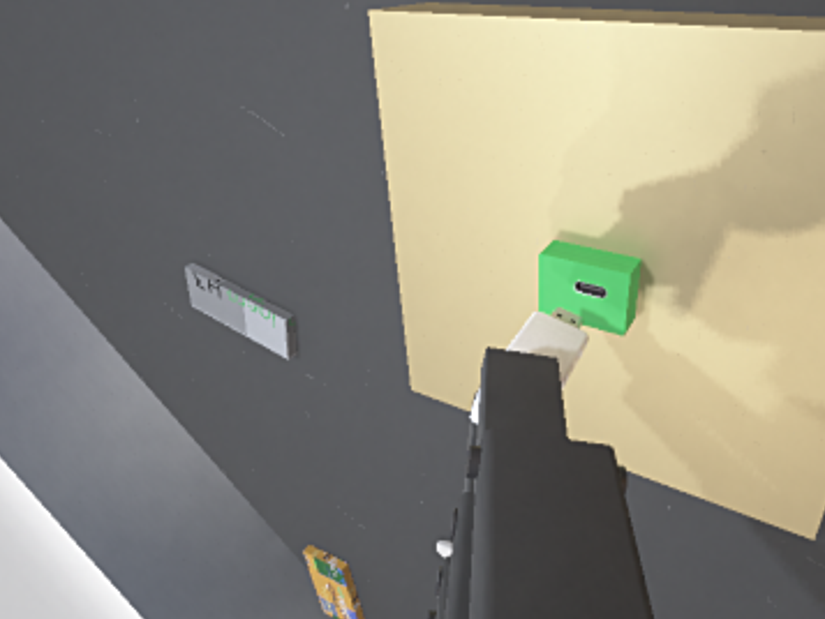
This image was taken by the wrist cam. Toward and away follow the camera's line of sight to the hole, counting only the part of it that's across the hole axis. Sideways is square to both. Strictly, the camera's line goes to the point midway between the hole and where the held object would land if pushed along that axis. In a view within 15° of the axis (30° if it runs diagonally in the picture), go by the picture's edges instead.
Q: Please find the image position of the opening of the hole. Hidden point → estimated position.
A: (590, 289)

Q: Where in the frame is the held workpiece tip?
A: (569, 314)

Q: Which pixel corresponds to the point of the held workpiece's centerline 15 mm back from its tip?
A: (547, 349)

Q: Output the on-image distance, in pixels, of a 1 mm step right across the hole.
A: 3.8

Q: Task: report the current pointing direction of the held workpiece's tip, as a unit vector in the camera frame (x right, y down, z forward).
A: [0.43, -0.48, 0.77]

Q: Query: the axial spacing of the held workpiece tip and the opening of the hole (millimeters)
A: 8 mm

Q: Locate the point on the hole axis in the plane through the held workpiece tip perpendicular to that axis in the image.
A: (578, 304)

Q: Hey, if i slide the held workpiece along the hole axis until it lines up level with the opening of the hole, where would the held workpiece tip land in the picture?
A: (581, 299)

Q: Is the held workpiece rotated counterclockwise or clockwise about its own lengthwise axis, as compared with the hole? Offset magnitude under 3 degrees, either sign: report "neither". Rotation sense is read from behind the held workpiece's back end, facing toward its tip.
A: clockwise

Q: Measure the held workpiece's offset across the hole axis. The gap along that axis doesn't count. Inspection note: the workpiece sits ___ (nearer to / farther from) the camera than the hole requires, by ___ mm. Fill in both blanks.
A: Farther from, 4 mm

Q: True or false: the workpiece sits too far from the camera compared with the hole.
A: True

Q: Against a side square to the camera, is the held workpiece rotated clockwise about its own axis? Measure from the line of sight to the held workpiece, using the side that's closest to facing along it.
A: no

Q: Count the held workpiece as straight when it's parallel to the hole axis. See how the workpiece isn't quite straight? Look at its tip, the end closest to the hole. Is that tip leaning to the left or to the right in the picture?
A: Left

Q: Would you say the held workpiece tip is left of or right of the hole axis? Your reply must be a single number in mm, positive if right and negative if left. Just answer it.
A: 0

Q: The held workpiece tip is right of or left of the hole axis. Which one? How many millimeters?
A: 0 mm
